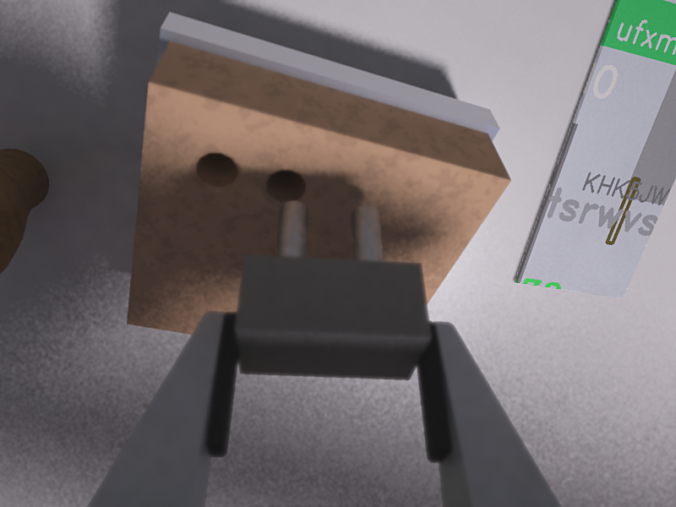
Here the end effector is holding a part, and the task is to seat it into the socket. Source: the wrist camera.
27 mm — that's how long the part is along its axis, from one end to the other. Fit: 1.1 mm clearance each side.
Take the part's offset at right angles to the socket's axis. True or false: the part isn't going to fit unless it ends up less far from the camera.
True

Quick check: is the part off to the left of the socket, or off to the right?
It's off to the right.

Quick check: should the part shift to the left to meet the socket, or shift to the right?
It should shift to the left.

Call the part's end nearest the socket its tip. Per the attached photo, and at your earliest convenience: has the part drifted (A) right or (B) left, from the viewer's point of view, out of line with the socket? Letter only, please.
A

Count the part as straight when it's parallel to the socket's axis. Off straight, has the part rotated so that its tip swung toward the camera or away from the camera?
Toward the camera

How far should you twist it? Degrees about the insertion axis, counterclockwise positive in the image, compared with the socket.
-13
